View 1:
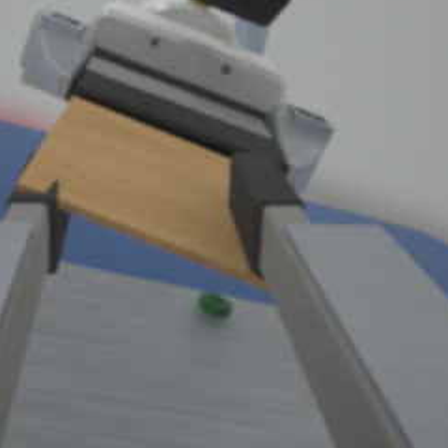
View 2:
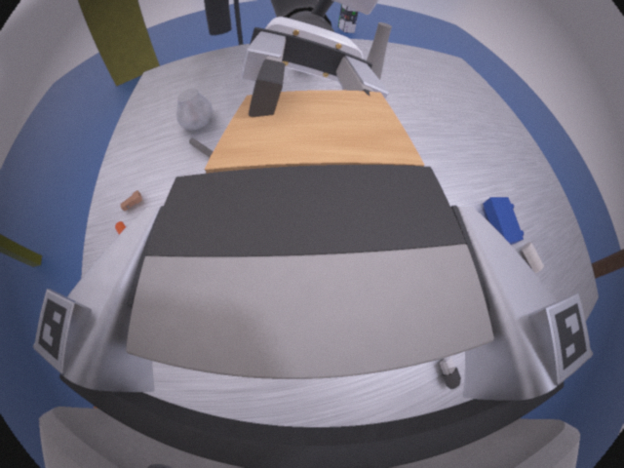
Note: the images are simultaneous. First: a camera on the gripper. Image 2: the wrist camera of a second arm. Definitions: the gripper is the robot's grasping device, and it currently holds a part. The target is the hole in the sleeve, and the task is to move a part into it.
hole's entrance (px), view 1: (180, 138)
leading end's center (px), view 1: (171, 139)
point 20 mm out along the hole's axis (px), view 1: (183, 161)
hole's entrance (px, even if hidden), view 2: (302, 178)
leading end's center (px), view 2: (314, 165)
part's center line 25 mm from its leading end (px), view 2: (313, 125)
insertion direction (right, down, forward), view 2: [0.05, 0.82, -0.57]
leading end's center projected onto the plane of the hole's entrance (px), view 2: (314, 176)
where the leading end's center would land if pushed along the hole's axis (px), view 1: (170, 134)
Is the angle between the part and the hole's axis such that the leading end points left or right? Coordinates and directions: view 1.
right
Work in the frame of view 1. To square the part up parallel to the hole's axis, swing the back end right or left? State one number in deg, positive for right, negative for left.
3
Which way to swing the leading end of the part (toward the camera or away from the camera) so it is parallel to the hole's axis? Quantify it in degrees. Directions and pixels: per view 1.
away, 1 deg
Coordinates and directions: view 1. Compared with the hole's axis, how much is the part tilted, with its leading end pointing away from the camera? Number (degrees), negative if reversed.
-1
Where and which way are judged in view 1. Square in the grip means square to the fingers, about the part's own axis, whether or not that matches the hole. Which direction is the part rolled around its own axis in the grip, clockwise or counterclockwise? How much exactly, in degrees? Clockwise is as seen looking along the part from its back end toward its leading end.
clockwise, 21 deg
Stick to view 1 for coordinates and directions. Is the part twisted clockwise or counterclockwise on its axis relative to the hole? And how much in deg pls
clockwise, 1 deg
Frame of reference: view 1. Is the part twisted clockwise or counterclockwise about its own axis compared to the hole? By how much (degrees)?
clockwise, 1 deg
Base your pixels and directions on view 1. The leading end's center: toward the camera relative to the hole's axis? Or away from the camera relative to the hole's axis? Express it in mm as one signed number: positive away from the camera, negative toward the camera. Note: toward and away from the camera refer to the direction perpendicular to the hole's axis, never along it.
-2.0
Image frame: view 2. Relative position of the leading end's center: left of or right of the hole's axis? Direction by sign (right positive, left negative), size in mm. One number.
3.5
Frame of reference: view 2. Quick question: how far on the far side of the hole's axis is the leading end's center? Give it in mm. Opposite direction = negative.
-0.3
